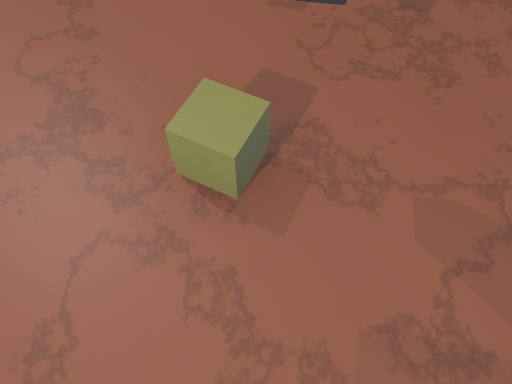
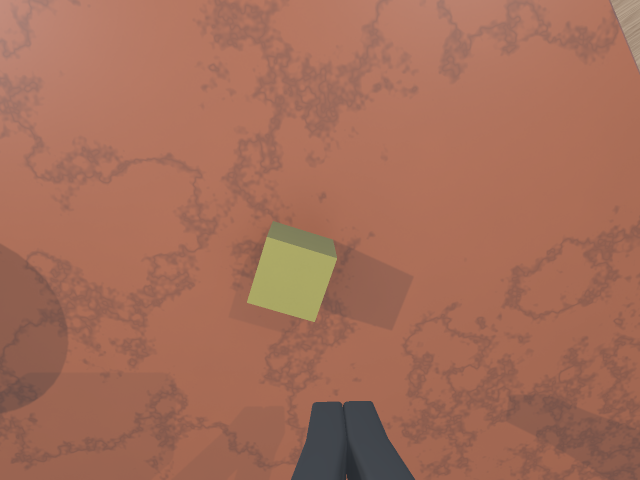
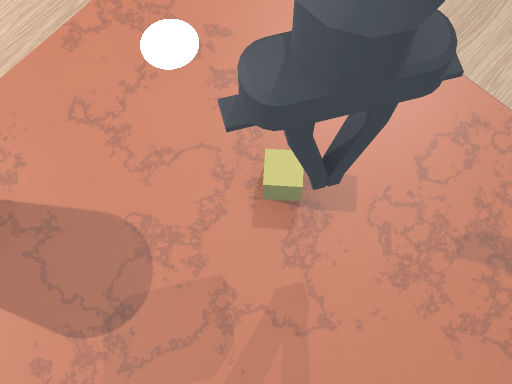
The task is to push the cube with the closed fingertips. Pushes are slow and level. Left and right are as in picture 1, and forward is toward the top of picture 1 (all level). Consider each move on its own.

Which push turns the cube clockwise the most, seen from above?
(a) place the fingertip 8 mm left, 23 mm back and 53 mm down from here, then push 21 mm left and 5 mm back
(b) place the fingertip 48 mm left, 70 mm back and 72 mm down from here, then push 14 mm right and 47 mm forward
(a)

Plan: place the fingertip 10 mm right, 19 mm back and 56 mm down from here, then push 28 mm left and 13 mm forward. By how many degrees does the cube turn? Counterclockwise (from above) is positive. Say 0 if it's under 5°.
21

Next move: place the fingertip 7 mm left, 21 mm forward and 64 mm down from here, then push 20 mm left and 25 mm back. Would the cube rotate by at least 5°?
No

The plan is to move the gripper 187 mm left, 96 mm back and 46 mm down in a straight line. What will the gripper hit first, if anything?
Nothing
